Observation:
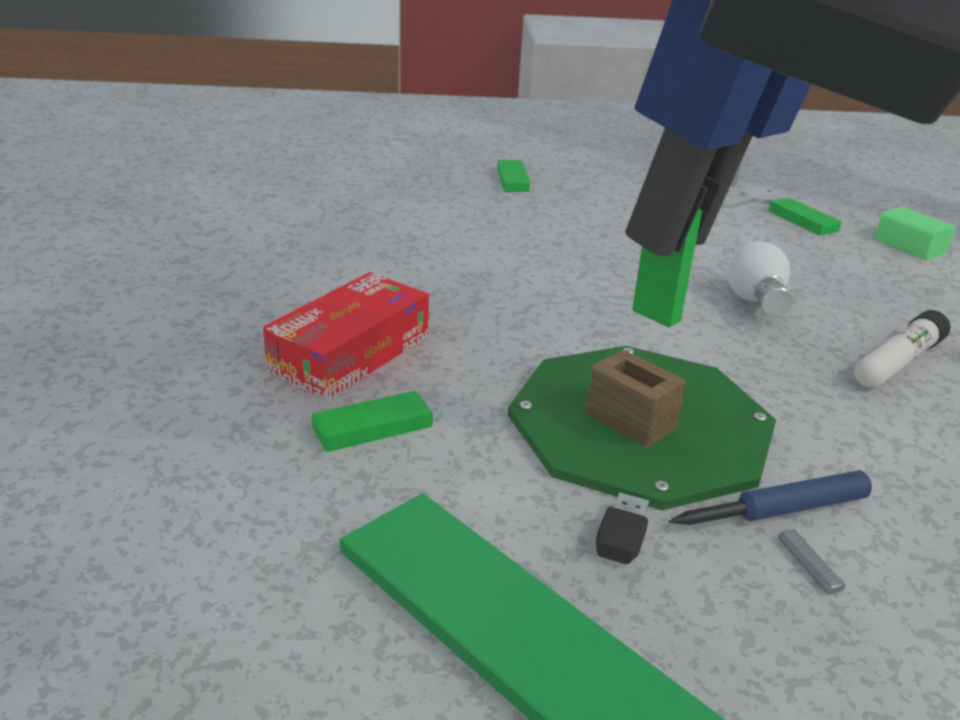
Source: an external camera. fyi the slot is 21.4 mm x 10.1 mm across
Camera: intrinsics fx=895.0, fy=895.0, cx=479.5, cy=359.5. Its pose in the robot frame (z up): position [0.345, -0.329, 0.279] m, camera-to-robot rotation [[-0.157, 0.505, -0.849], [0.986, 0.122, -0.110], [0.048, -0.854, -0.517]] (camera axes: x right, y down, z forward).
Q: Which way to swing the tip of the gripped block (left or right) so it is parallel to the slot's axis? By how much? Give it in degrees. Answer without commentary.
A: 0°
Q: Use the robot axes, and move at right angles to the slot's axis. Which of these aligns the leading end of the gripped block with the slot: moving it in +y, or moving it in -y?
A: -y
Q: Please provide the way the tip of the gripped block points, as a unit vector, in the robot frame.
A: [0.00, 0.00, -1.00]
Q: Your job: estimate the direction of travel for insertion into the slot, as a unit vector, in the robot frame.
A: [0.00, 0.00, -1.00]
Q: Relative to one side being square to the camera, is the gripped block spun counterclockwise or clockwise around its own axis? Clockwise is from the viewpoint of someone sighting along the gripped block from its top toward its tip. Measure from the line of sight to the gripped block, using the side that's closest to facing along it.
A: Clockwise
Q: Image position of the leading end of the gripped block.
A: x=655, y=317
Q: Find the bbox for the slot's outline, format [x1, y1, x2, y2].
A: [611, 359, 666, 388]
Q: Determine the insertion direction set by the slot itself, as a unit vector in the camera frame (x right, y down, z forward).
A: [-0.05, 0.85, 0.52]
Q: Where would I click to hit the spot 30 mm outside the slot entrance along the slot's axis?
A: x=648, y=311
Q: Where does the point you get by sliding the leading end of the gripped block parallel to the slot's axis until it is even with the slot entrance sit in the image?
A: x=645, y=377
